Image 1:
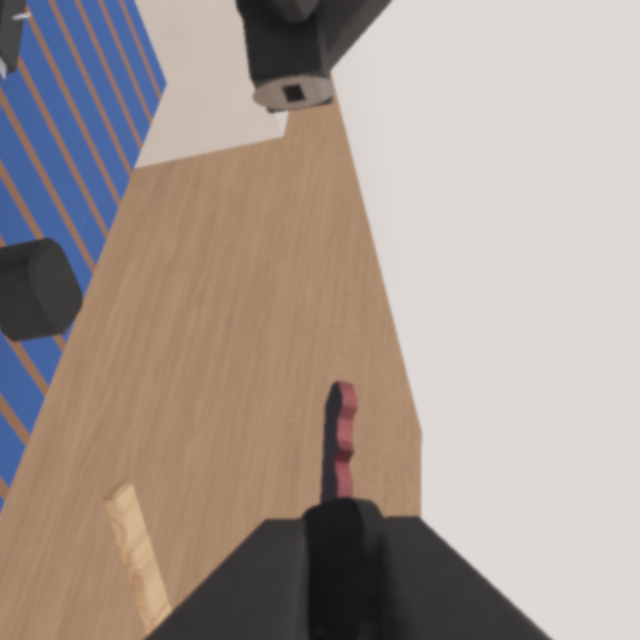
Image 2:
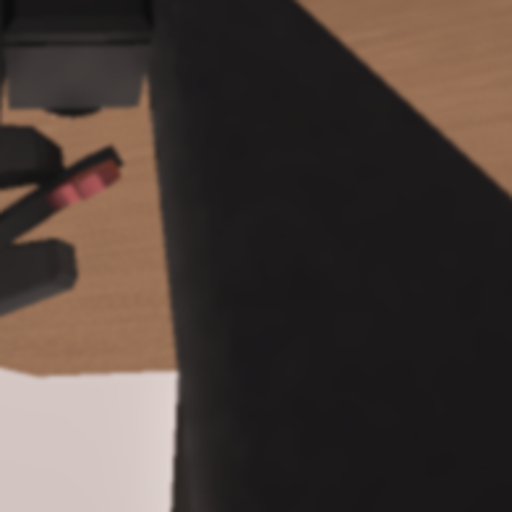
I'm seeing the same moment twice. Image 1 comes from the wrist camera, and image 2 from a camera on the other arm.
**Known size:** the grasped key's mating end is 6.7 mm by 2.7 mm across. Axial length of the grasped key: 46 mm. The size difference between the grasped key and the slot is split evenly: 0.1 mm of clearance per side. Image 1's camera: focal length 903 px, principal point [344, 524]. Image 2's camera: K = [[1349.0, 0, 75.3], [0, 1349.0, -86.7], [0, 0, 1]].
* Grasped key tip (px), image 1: [342, 383]
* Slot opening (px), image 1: [293, 93]
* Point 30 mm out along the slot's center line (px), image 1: [317, 293]
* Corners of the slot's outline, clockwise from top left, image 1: [280, 86], [299, 83], [306, 99], [288, 102]
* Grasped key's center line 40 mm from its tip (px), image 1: [330, 629]
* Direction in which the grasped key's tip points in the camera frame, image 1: [0.04, -0.99, 0.16]
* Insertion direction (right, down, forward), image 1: [-0.12, -0.99, -0.10]
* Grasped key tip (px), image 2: [106, 177]
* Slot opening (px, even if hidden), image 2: [72, 64]
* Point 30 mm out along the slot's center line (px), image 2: [66, 138]
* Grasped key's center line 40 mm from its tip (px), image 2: [31, 205]
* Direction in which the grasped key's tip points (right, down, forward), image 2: [0.30, -0.30, -0.91]
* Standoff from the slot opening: 43.9 mm
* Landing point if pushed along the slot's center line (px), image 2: [124, 77]
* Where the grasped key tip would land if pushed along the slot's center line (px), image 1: [309, 105]

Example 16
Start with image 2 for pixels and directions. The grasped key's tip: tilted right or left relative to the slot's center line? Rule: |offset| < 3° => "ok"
Right

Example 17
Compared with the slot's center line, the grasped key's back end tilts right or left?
Left

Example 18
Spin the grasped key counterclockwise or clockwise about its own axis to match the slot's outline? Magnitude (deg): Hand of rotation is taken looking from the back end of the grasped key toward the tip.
Counterclockwise, 34°

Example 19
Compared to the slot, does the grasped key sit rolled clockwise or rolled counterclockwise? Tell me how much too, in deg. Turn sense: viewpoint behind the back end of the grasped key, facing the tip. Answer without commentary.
Clockwise, 34°

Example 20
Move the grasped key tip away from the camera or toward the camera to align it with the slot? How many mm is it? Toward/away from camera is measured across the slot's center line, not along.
Away, 0.8 mm

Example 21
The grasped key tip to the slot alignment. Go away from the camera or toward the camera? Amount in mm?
Away, 0.8 mm

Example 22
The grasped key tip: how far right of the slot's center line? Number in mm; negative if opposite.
6.1

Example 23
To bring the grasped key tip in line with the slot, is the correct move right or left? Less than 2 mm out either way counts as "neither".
Left

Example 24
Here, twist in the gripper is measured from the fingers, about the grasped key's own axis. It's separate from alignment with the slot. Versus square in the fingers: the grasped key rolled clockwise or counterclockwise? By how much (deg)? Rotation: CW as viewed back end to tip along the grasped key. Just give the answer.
Clockwise, 28°

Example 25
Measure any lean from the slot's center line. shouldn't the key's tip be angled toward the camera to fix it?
no

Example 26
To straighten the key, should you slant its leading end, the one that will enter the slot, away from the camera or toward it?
away
